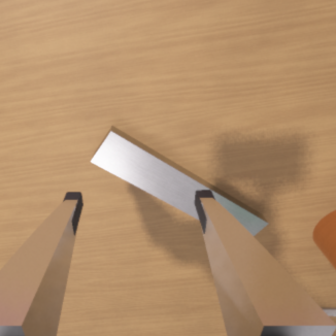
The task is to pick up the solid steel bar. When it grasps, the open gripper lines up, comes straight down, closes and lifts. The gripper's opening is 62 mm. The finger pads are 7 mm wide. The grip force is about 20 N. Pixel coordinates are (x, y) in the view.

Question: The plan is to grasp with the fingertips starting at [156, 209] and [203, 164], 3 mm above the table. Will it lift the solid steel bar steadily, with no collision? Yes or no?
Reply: Yes
